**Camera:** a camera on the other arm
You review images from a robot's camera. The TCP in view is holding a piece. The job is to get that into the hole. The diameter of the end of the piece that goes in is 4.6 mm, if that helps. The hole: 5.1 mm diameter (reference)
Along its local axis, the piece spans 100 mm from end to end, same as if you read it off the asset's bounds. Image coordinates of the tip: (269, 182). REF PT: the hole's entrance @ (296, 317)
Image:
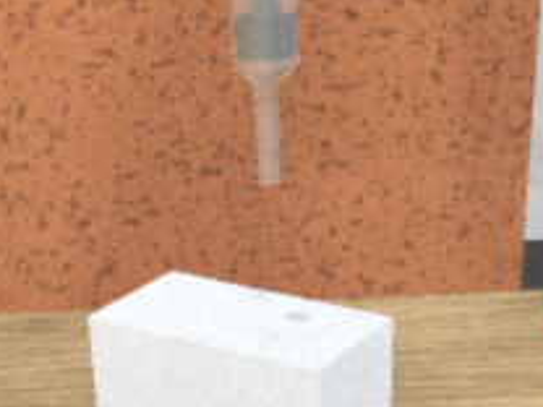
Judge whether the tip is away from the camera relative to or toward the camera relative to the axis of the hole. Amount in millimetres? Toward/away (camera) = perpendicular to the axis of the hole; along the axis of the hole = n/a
toward, 1 mm
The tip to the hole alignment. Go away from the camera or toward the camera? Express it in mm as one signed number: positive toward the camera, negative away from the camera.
-1
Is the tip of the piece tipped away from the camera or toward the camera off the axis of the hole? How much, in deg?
away, 1 deg
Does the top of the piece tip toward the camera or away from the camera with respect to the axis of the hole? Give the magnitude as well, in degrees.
toward, 1 deg
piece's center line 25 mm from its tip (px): (265, 39)
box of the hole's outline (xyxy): [283, 312, 309, 322]
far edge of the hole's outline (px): (296, 312)
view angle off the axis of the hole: 68 deg
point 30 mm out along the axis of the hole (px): (293, 161)
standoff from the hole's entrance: 27 mm
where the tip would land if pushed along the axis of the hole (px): (273, 320)
